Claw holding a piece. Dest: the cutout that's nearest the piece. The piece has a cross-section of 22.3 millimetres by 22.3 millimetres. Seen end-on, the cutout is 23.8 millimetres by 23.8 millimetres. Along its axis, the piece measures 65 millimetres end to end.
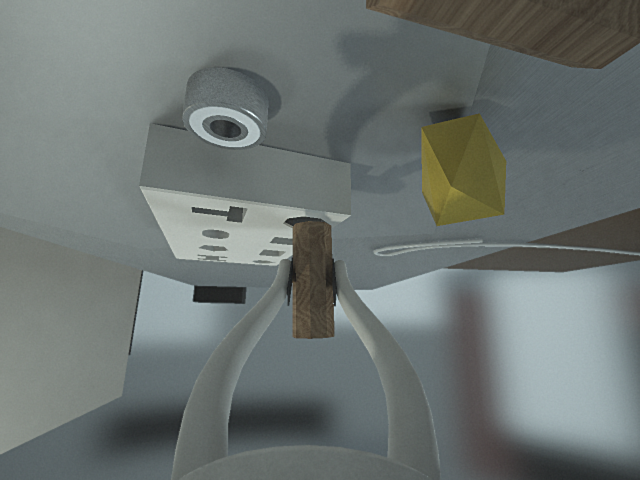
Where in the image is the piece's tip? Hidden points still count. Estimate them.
(311, 226)
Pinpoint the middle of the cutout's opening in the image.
(305, 223)
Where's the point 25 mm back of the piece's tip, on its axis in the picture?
(312, 266)
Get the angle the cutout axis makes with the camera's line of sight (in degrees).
73
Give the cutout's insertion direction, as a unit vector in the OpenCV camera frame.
[0.02, -0.97, 0.24]
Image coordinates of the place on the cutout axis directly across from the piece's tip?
(305, 225)
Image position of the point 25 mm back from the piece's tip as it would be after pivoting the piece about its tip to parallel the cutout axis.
(310, 266)
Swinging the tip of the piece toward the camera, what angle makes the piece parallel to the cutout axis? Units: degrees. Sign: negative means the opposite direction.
-1
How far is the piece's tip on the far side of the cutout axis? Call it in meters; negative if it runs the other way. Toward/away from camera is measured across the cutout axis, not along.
0.001
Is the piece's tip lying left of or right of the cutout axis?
right
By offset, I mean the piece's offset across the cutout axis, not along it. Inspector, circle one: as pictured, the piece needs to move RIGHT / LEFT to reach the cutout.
Left
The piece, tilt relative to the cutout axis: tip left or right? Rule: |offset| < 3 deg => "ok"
ok
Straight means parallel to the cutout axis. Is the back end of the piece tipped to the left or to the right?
right
